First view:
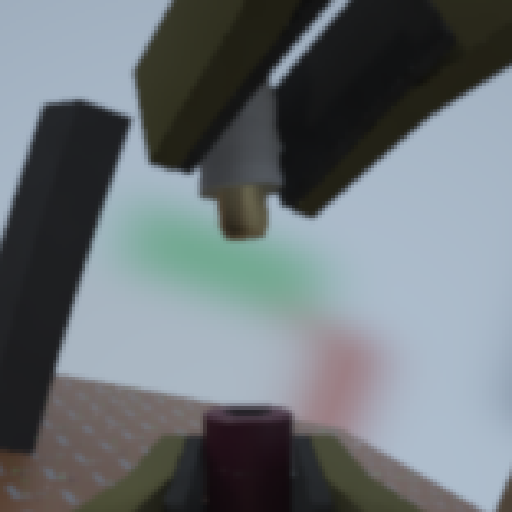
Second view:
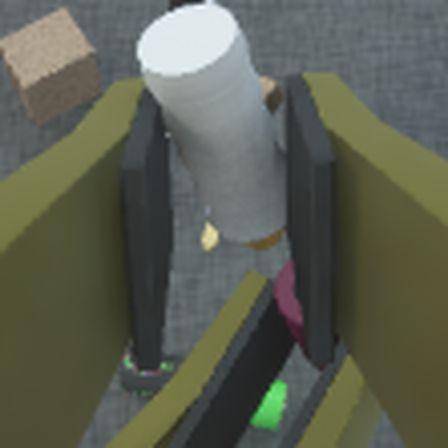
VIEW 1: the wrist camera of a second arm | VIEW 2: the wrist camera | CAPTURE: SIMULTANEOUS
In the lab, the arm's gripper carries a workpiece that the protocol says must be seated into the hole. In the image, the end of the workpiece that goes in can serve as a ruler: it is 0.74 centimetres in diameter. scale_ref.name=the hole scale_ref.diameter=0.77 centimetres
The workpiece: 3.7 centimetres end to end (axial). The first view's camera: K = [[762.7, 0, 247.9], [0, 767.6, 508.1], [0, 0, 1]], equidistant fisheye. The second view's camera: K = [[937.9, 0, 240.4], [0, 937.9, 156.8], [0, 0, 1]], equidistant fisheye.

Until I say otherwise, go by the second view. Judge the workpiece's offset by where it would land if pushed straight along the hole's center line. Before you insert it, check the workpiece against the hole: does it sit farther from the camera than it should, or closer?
Closer
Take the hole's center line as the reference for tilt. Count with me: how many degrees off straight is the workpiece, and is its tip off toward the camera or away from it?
8 degrees, toward the camera.
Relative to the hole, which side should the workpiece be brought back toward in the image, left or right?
Right
